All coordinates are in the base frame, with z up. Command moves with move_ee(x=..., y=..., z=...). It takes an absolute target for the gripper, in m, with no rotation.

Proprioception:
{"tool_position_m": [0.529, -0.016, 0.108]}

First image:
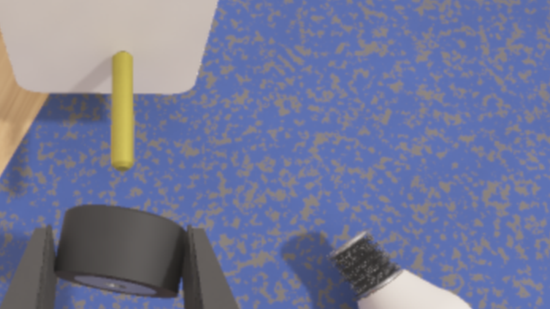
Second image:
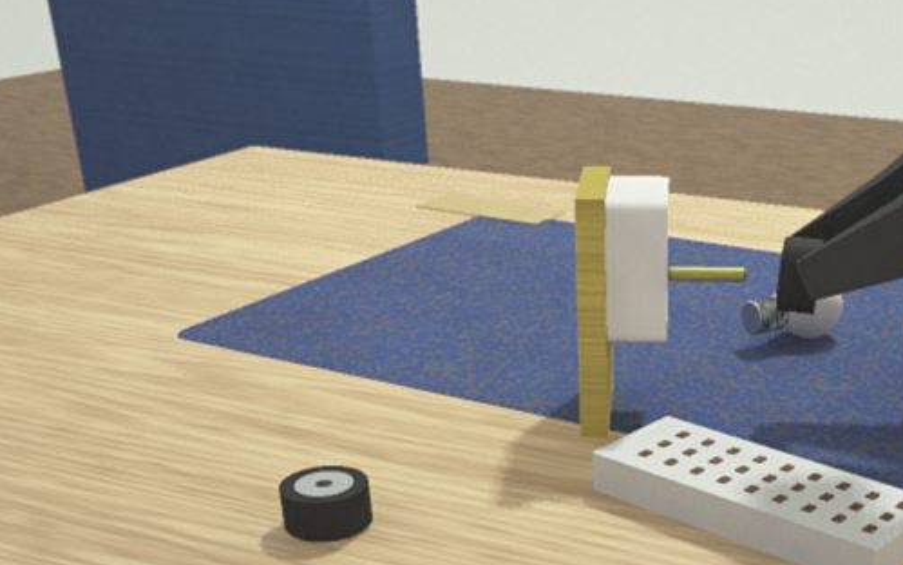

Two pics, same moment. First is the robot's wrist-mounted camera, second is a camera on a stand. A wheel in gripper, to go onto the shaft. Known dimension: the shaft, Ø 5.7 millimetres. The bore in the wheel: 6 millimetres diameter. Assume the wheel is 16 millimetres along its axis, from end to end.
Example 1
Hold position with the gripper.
move_ee(x=0.529, y=-0.016, z=0.108)
